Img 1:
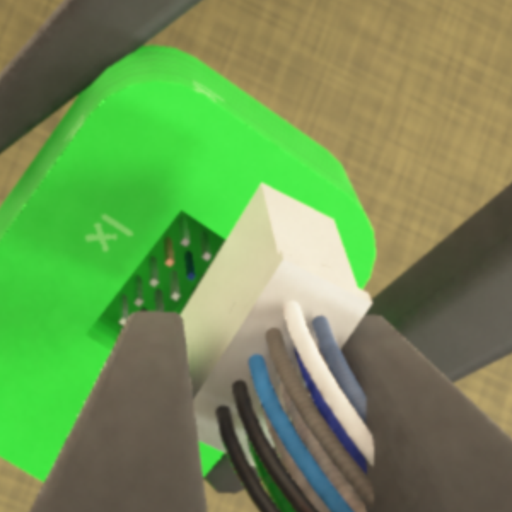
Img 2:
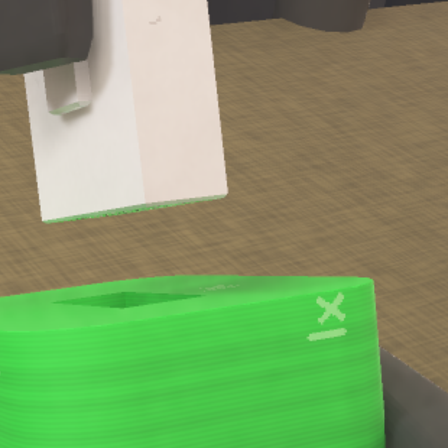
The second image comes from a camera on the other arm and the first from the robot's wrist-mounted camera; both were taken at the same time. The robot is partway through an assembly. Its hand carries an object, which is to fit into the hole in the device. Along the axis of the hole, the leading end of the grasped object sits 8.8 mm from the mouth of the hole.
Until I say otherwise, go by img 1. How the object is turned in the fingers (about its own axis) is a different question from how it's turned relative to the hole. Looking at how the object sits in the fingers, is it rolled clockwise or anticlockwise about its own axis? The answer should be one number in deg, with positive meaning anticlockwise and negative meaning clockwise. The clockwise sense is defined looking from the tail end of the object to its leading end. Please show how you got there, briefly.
Across its leading end, its midline runs from [217, 254] to [287, 288]
Square in the fingers, that would run from [211, 270] to [293, 272]
So it's rolled about 27° clockwise
Answer: -27

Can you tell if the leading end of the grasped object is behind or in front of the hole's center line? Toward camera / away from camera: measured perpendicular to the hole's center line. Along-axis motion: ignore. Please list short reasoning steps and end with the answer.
Img 1: leading end at [252, 271], hole at [165, 294]
Img 2: leading end at [129, 211], hole at [123, 299]
Let g be the gap along the axis, d the offset away from img 1's camera, and s the offset to the right in img 1
s ≈ 9.7 mm
In img 1 it looks -1.7 mm out along the axis: 0.41 g + 0.91 d - 0.07 s = -1.7
In img 2 it looks 7.9 mm out along the axis: 1.0 g + 0.03 d - 0.07 s = 7.9
Solving: g = 8.7 mm, d = -5.1 mm
Answer: In front

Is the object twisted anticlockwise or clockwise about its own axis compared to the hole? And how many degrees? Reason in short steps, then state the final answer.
Across its leading end, its midline runs from [217, 254] to [287, 288]
Matched to the hole, that would run from [219, 249] to [284, 292]
So it's rolled about 7° anticlockwise
Answer: 7° anticlockwise

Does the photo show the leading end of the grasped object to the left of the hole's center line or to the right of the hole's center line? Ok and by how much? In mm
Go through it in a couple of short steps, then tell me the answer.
Leading end at [252, 271], hole at [165, 294]
Gap along the axis ≈ 8.8 mm
Pushed straight in, it lands at [245, 240]
Its miss has a component of 87.2 px to the right
Scale that way ≈ 9.0 px/mm
Offset = 87.2 / 9.0 = 9.7 mm
Answer: 9.7 mm right

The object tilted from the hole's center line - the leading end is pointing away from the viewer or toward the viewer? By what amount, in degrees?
1° toward

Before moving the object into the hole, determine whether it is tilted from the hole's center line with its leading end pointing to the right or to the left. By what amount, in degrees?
1° right

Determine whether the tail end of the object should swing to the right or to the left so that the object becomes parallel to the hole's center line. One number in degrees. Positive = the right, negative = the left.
1
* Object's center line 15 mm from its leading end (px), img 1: [264, 337]
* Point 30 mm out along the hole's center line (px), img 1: [175, 428]
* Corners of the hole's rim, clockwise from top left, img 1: [181, 209], [247, 253], [149, 375], [85, 334]
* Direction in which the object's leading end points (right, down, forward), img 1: [0.02, -0.45, 0.90]
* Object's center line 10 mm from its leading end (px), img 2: [116, 101]
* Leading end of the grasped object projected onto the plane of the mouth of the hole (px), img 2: [139, 307]
